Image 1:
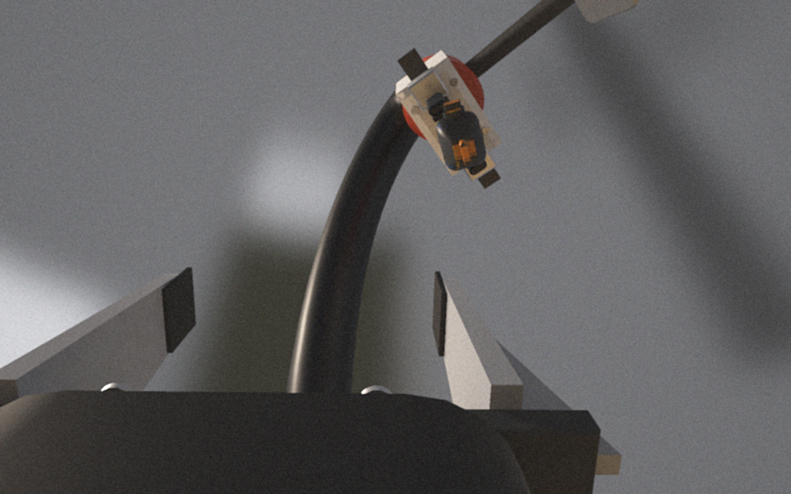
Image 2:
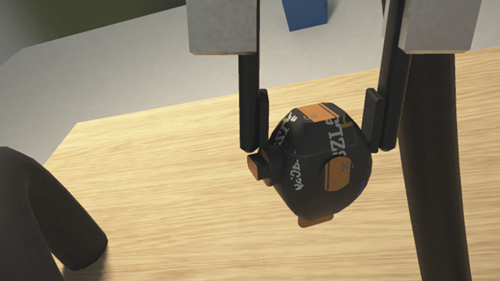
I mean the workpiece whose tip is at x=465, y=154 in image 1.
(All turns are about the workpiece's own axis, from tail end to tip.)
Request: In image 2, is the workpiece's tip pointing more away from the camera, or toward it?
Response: away

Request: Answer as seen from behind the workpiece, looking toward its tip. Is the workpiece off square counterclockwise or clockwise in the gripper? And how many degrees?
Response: 19 degrees counterclockwise
